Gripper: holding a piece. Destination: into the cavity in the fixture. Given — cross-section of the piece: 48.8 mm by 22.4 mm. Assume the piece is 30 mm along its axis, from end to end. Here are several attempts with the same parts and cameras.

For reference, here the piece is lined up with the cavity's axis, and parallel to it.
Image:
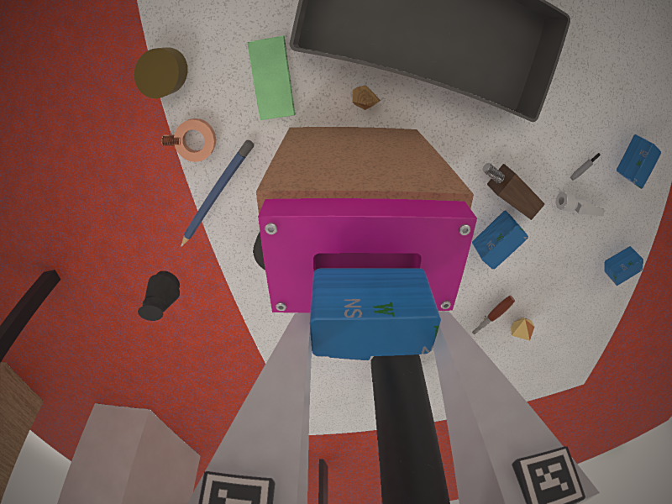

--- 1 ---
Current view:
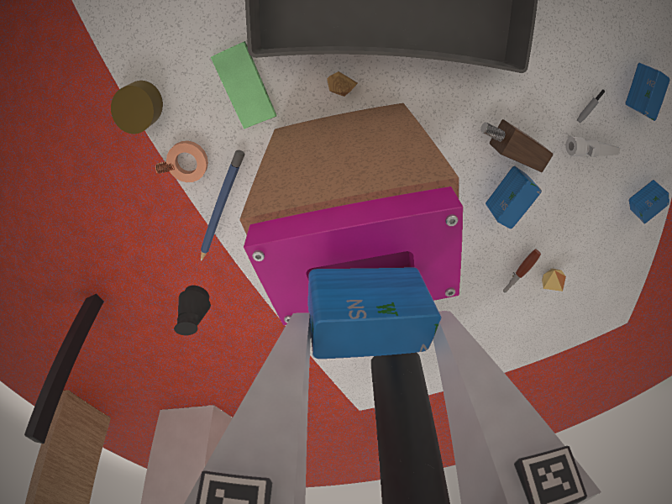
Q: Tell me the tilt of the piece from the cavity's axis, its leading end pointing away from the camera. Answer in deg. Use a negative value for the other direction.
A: 4

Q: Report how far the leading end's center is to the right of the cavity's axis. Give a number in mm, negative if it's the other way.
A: -0.2

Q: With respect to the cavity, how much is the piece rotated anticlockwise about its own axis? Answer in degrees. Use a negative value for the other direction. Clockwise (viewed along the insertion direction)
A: -17

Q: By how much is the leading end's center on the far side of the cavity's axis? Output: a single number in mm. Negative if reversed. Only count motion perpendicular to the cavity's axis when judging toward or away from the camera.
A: -3.3

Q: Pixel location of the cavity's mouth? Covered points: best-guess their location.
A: (362,278)

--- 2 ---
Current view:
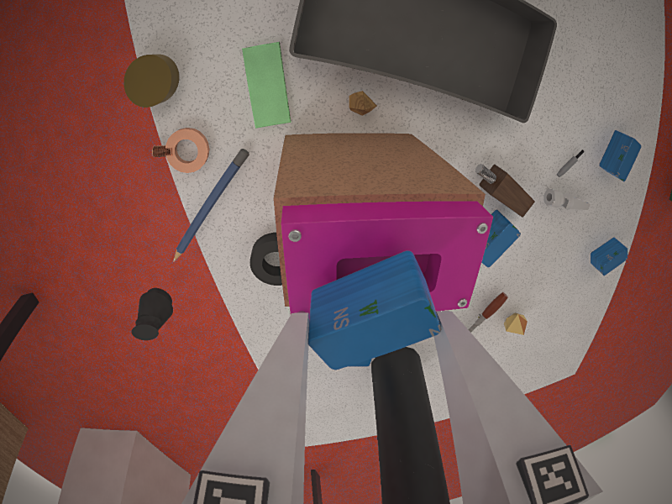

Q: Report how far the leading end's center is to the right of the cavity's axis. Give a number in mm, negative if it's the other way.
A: -10.5

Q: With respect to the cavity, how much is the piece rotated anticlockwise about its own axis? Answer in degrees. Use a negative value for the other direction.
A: 28

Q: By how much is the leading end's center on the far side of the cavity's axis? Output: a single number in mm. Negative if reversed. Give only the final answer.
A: -4.3

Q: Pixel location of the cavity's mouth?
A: (389,276)

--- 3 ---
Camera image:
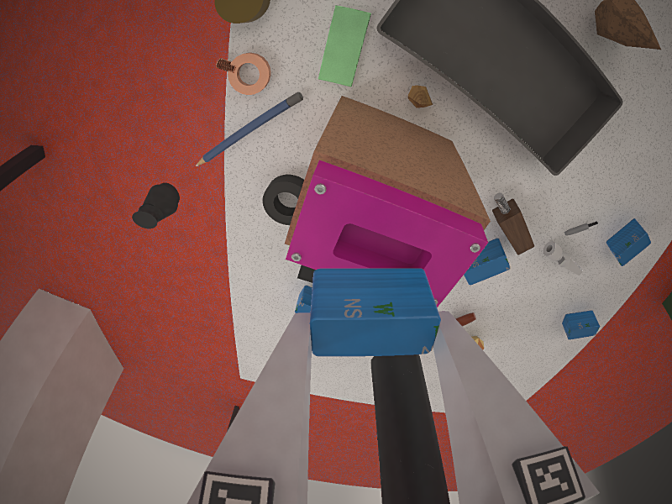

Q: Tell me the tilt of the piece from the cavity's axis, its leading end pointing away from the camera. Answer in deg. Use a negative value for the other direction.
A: 5

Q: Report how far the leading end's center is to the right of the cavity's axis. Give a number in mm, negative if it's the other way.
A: -5.9

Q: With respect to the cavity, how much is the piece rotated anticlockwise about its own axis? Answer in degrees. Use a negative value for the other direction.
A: 19

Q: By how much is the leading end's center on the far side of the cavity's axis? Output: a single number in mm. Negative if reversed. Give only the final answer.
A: -7.0

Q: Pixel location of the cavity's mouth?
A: (382,254)

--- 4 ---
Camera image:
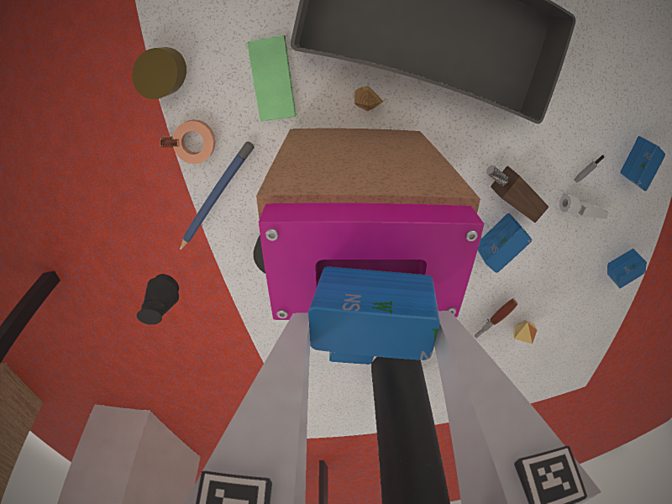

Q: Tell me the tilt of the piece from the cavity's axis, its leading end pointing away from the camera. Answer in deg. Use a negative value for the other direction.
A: 7

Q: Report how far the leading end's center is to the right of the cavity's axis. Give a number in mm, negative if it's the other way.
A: 1.8

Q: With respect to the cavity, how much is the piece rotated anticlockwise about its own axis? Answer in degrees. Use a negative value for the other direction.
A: 0

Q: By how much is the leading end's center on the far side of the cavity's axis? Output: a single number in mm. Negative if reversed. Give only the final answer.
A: 2.7

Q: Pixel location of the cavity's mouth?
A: (370,280)

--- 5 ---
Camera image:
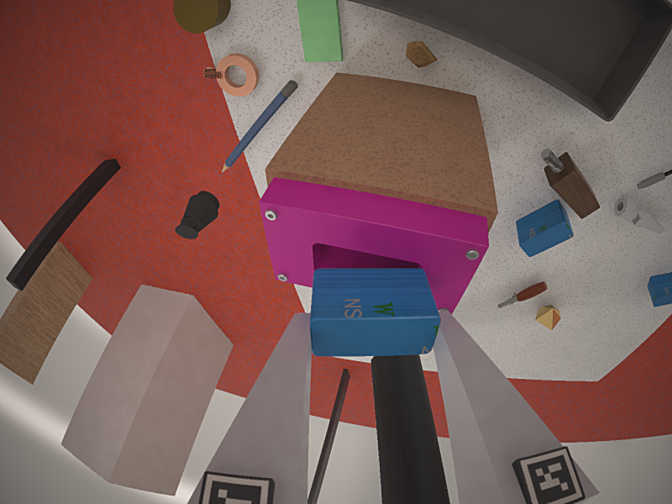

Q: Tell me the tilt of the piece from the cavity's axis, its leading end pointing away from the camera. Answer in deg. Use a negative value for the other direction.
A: 17

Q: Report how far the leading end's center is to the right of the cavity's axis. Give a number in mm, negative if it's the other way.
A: 3.6

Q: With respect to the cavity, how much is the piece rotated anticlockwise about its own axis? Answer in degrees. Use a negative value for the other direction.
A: 2

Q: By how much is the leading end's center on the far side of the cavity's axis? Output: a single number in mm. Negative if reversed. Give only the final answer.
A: 0.7

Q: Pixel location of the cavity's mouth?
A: (365,269)

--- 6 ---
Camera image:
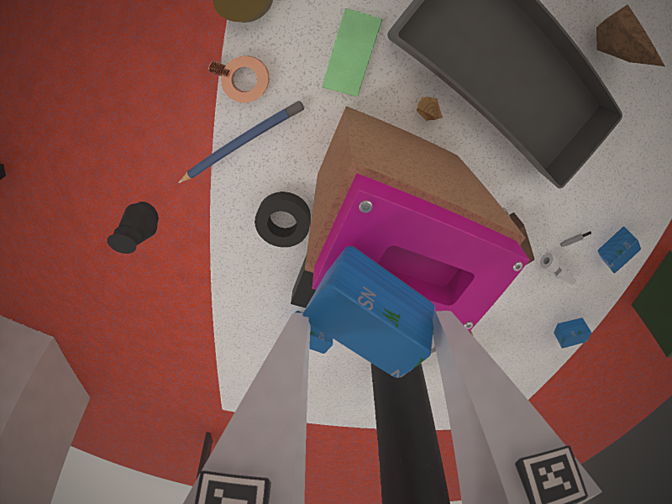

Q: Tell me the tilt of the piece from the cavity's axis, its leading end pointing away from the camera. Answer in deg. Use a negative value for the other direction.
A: 10

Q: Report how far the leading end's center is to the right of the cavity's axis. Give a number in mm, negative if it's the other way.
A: -21.2

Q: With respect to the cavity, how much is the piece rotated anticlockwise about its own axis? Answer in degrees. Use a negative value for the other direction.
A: -9

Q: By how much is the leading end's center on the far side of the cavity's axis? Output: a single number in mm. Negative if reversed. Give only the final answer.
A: -7.8

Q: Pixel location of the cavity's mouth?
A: (424,278)
